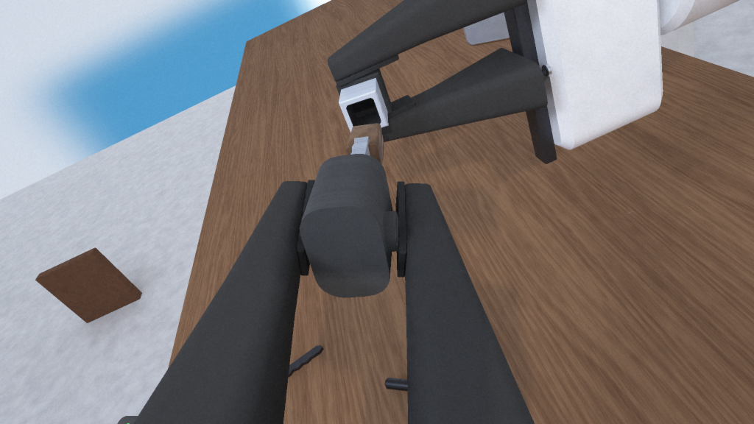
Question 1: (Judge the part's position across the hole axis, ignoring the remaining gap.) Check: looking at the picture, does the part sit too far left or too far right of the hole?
Too far right

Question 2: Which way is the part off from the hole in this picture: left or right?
right

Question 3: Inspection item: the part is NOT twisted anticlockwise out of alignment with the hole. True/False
True

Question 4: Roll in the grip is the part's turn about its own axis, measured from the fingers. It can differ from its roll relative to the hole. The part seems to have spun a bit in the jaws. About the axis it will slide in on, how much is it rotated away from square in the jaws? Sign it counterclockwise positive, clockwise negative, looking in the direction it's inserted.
11°

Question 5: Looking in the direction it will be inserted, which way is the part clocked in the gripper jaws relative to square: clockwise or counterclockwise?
Counterclockwise

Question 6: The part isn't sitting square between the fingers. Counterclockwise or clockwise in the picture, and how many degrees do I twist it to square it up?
Clockwise, 11°

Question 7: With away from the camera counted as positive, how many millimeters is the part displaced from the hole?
4 mm

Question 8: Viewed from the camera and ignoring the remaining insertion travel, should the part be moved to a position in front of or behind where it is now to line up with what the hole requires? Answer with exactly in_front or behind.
in_front

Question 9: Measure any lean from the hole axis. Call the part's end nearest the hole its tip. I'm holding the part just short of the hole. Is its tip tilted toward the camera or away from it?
Toward the camera.

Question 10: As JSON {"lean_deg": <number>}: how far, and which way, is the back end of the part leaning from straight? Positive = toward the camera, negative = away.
{"lean_deg": -2}

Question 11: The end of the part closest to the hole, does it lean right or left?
It leans right.

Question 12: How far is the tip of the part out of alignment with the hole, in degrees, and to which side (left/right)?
4 degrees, right
